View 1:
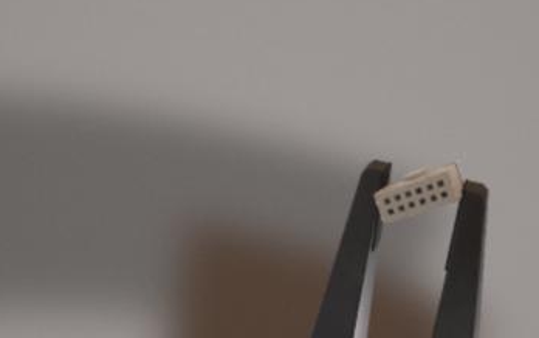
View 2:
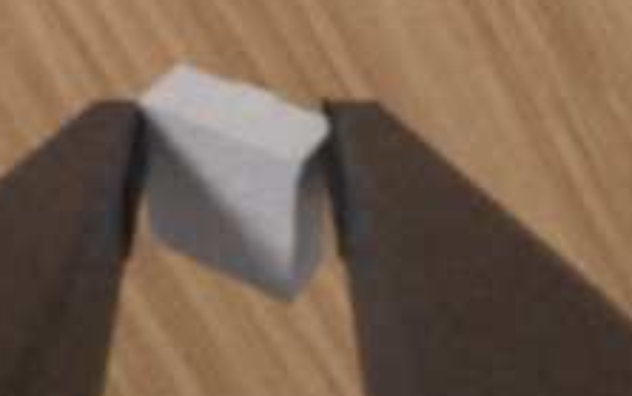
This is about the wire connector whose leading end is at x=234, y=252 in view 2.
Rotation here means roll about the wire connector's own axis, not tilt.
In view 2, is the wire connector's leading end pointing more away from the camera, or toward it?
away
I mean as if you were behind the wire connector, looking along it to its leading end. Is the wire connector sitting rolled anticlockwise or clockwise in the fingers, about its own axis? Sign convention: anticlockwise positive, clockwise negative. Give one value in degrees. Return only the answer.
-31
